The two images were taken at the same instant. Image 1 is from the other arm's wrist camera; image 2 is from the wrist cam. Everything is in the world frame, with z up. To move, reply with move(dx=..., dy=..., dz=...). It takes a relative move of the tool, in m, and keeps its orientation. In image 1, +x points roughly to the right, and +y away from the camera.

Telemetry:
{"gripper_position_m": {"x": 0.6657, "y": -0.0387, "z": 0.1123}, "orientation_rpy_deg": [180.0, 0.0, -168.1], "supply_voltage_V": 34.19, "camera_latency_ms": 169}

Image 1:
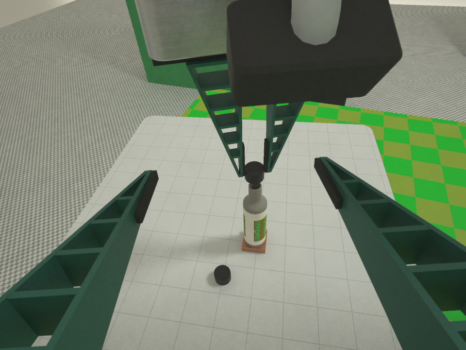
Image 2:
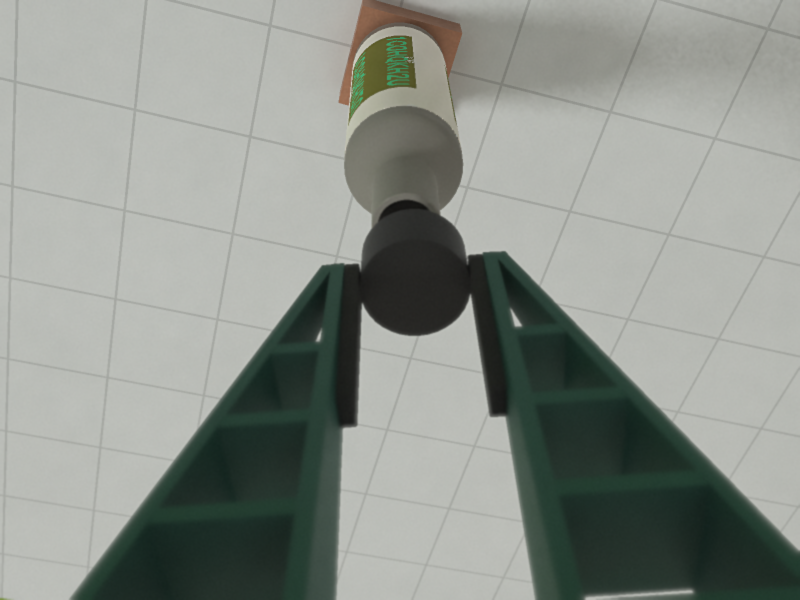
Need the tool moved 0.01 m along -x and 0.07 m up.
move(dx=-0.0100, dy=0.0000, dz=0.0700)
